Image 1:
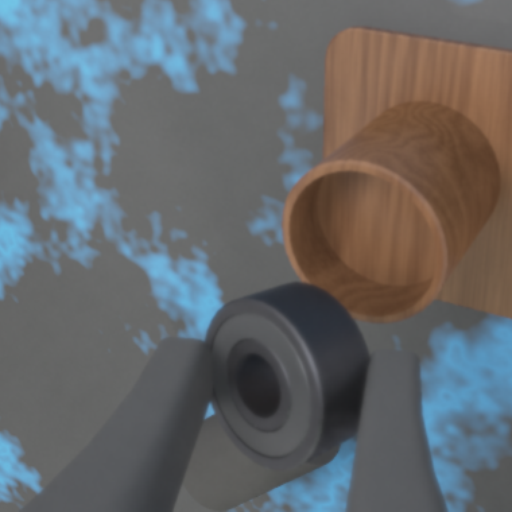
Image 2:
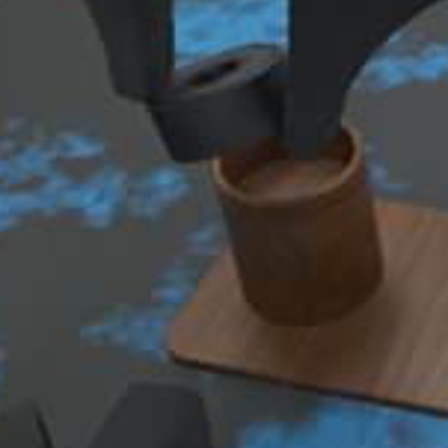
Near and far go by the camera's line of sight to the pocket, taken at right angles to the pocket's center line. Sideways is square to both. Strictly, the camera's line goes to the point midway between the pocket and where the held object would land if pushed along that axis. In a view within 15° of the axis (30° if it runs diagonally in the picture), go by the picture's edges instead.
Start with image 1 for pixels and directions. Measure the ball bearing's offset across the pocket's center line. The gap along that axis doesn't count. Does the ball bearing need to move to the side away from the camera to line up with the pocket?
No
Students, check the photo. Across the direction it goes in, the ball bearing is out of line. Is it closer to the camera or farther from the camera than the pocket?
Farther
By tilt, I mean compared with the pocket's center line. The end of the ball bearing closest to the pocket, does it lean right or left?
It leans right.
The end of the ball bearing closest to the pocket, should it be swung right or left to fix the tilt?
It should be swung left.
